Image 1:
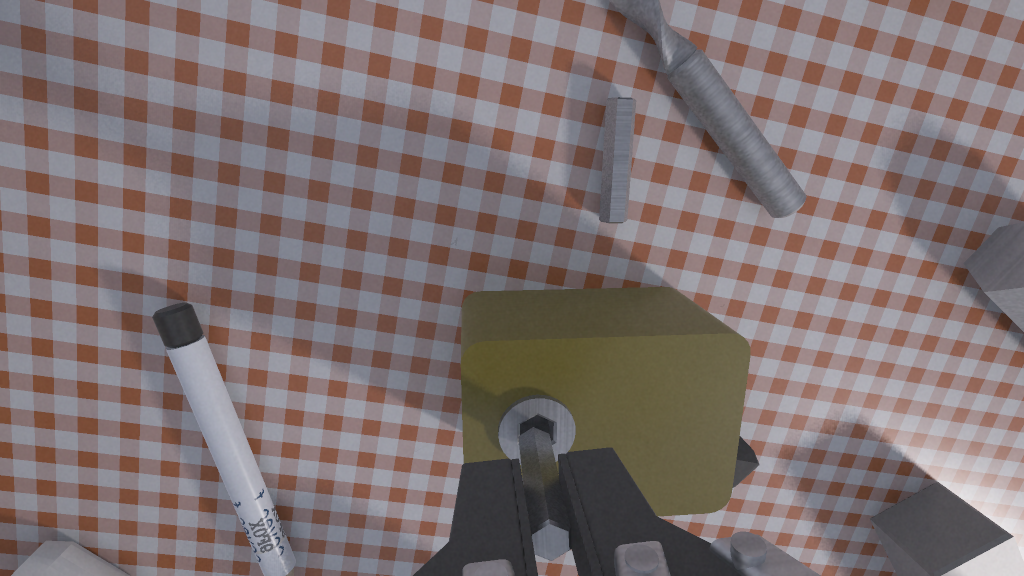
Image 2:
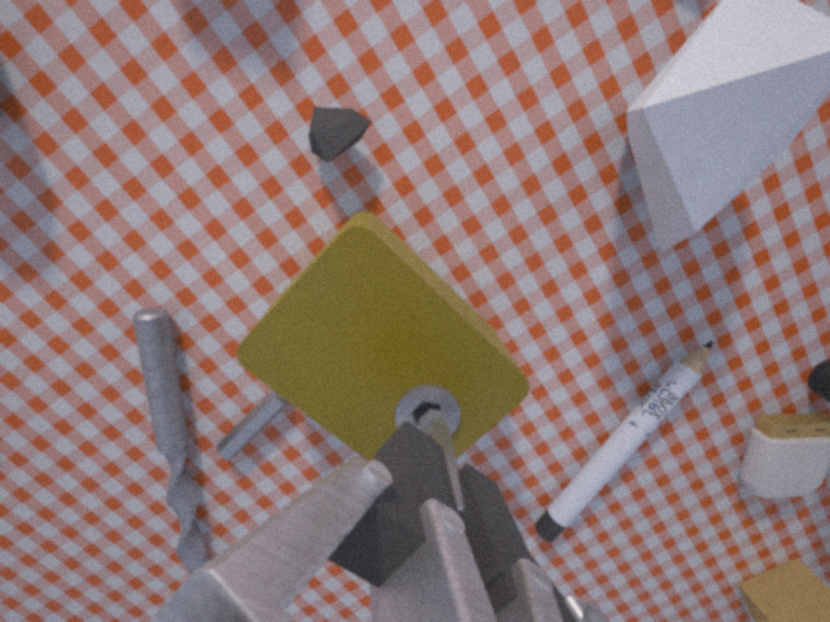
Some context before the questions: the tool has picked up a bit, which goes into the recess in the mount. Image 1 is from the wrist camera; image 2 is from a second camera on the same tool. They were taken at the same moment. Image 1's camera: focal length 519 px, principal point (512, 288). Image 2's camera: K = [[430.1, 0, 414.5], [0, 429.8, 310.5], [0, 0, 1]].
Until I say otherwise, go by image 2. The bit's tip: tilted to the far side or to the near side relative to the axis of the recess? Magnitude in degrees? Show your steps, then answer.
Tip at (433, 419)
10 mm back along its center line: (438, 444)
If it were straight, that would be at (438, 442)
The difference has a component of 2.4 px to the far side
At about 3.4 px/mm, that's 2.4 / 3.4 = 0.7 mm
Its rear end leans asin(0.7 / 10) = 4° that way, so its tip points to the near side
Answer: Near side, 4°
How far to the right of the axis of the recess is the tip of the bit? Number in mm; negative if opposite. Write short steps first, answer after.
Tip at (433, 419), recess at (428, 416)
Gap along the axis ≈ 1.8 mm
Pushed straight in, it lands at (433, 416)
Its miss has a component of 5.2 px right
Scale that way ≈ 3.65 px/mm
Offset = 5.2 / 3.65 = 1.4 mm
Answer: 1.4
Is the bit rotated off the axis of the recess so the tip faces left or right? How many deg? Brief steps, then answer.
Tip at (433, 419)
10 mm back along its center line: (438, 444)
If it were straight, that would be at (438, 442)
The difference has a component of 0.8 px left
At about 4.03 px/mm, that's 0.8 / 4.03 = 0.2 mm
Its rear end leans asin(0.2 / 10) = 1° that way, so its tip points right
Answer: Right, 1°
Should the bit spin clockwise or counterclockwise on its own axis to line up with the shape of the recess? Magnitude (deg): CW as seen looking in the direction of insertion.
Clockwise, 4°
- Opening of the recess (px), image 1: (537, 433)
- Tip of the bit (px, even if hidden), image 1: (534, 442)
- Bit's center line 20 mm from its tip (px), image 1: (543, 495)
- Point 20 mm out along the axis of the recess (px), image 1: (551, 489)
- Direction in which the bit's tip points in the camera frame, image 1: [-0.04, -0.22, 0.98]
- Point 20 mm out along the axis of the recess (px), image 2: (436, 464)
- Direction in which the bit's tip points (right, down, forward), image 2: [-0.06, -0.38, 0.92]
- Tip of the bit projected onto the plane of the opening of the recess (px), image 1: (533, 437)
